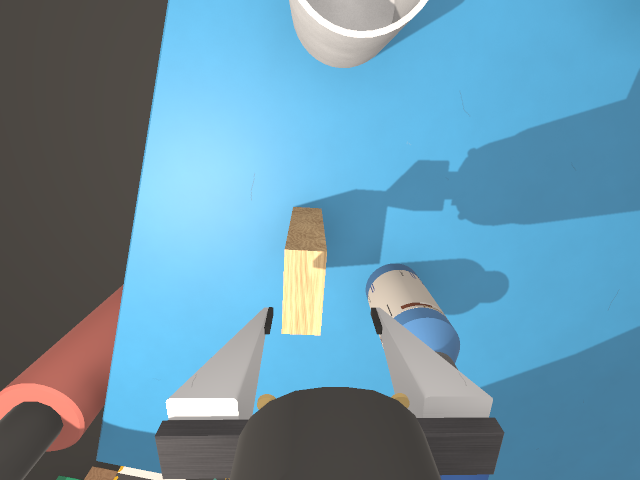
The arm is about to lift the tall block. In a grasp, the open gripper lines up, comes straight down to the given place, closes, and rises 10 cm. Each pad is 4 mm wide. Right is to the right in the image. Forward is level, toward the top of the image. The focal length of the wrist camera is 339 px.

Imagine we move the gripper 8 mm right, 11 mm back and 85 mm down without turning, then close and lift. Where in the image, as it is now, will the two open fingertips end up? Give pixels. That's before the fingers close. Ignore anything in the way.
[296, 261] and [361, 262]

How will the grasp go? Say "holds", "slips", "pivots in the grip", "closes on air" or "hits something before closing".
hits something before closing
